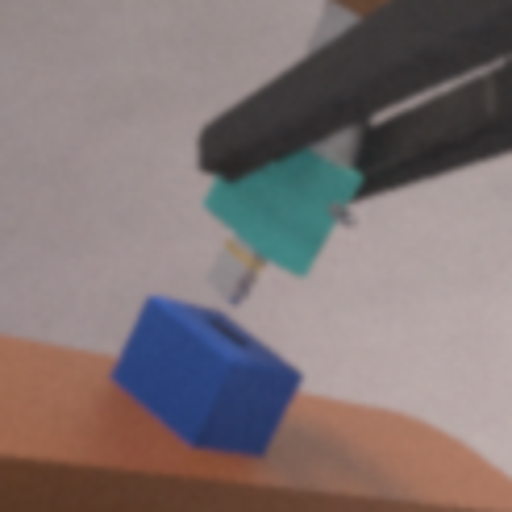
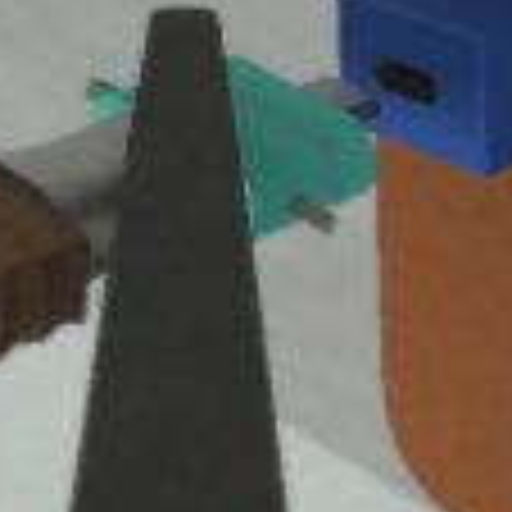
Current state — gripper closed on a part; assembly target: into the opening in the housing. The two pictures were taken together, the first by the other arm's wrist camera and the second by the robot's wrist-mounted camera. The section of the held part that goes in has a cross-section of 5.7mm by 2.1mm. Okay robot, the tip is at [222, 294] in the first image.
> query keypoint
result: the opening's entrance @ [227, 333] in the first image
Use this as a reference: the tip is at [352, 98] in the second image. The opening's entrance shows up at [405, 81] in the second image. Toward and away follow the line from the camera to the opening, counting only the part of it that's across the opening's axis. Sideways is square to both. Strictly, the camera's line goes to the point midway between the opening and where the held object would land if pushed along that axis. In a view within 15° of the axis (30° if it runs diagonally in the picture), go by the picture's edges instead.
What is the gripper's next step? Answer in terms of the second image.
Swing the part's rear end 3° away from the camera, pivoting on its tip. Twist it 7° counterclockwise, as seen from its rear end. Move the part 2.2 mm toward the camera. Then guide it straight in.
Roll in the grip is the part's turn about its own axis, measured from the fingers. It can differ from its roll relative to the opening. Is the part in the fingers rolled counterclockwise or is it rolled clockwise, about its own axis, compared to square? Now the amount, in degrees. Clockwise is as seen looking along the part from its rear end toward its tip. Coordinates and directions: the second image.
0°
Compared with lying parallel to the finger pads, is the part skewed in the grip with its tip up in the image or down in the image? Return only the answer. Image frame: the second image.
Down
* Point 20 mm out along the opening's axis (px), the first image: [319, 146]
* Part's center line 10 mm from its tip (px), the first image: [272, 204]
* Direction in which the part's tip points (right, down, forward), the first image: [-0.51, 0.83, 0.22]
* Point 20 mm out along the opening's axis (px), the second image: [180, 175]
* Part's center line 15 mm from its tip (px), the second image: [189, 162]
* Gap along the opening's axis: 3.1 mm
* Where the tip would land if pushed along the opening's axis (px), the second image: [384, 85]
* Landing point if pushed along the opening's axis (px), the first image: [209, 322]
